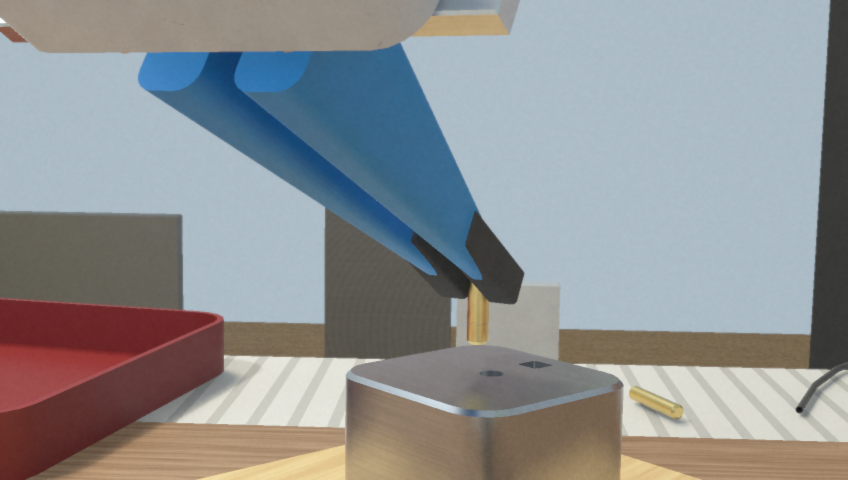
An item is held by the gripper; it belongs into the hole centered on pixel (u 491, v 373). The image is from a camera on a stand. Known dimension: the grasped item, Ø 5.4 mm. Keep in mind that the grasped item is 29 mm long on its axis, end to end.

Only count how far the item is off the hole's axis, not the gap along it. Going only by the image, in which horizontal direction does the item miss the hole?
Leftward
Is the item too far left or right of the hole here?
left
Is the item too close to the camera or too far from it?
Too far
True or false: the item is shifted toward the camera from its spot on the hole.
False
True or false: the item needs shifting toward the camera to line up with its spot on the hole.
True
